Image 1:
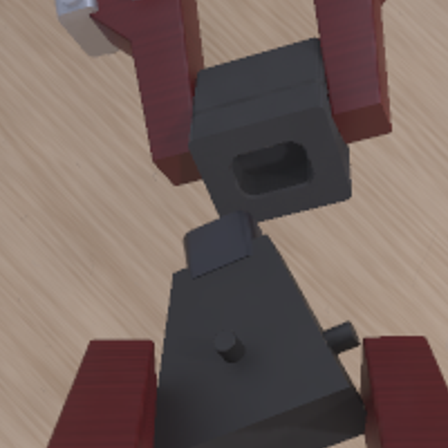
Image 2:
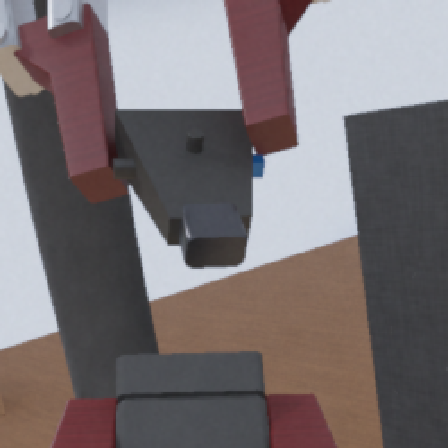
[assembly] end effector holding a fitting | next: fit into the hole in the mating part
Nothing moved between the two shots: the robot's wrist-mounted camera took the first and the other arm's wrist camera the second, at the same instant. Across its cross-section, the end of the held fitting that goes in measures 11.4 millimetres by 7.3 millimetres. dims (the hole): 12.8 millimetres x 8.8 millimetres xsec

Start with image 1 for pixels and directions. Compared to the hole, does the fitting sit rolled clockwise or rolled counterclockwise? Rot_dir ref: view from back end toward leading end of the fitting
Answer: counterclockwise

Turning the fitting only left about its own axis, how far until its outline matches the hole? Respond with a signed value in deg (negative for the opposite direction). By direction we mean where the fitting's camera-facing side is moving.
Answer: -5.8

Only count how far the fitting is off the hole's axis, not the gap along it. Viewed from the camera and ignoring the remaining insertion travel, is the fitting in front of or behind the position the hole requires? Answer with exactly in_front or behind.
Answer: in_front

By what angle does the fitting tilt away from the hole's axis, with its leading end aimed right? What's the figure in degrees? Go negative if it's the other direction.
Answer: -10.9

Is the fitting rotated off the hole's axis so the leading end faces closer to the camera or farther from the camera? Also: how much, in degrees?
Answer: closer, 7.4°

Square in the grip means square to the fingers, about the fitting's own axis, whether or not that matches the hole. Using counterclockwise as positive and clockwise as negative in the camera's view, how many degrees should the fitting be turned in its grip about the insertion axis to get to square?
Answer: -23.2°

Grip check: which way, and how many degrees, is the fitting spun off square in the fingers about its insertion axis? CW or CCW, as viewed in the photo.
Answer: CCW 23.2°

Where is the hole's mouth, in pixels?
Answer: (271, 170)

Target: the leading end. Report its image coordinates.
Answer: (222, 234)

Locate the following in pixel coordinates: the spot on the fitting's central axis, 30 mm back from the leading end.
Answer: (253, 395)

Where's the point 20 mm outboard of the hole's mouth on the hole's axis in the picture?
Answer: (270, 245)

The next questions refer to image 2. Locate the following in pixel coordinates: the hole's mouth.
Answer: (190, 384)

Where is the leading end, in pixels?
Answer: (216, 252)

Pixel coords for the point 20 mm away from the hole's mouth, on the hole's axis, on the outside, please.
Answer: (187, 291)

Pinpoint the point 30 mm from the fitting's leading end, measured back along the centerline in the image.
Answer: (189, 157)

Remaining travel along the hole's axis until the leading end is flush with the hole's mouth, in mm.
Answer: 23.3 mm

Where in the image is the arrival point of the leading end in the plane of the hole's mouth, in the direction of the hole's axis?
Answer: (222, 362)

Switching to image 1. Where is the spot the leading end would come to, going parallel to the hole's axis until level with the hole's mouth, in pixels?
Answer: (228, 146)

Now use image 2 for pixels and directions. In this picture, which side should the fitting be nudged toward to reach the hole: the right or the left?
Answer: It should be nudged toward the left.

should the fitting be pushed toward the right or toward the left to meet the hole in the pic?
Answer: toward the left
